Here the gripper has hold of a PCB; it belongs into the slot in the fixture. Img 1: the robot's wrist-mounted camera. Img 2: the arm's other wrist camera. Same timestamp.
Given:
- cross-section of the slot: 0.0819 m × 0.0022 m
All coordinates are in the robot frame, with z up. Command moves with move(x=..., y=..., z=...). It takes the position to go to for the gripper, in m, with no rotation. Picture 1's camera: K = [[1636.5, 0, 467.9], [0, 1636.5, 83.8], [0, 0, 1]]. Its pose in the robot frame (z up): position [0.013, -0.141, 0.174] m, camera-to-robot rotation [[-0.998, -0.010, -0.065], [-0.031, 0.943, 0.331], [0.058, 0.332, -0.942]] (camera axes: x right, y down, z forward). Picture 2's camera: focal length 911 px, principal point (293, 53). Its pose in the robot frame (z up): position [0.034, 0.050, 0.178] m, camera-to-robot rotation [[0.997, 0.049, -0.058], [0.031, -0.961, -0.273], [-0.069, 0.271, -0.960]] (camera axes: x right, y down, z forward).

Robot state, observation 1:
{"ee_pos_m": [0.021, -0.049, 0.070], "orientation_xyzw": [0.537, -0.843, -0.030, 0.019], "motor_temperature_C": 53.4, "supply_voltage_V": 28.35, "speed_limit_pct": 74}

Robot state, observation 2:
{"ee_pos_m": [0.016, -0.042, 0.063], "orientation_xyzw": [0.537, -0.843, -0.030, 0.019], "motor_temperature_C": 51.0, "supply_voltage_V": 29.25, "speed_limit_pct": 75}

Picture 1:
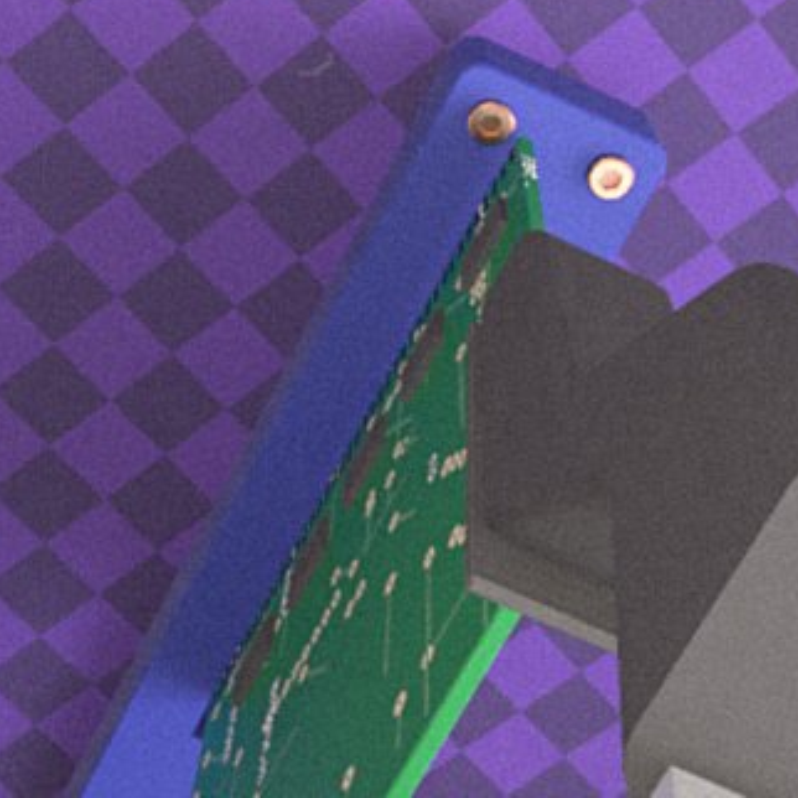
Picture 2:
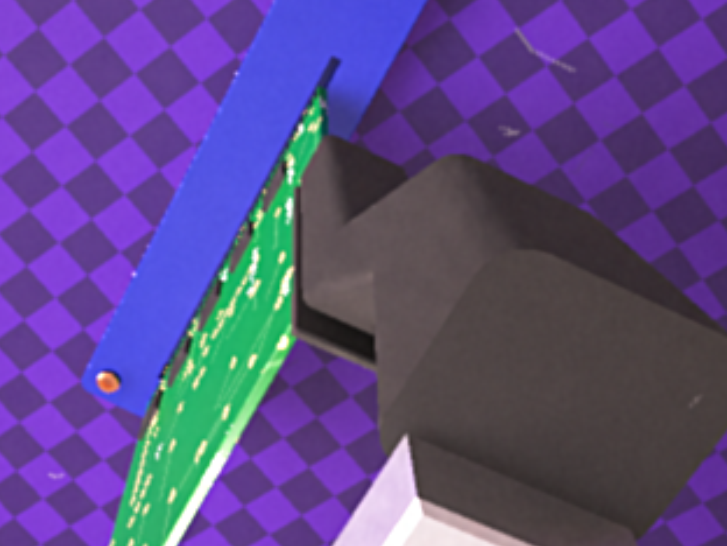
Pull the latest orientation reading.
[0.537, -0.843, -0.030, 0.019]

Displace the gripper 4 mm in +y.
move(x=0.016, y=-0.038, z=0.063)

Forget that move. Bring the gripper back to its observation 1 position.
move(x=0.021, y=-0.049, z=0.070)

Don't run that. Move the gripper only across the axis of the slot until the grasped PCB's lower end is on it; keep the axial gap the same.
move(x=0.018, y=-0.036, z=0.063)
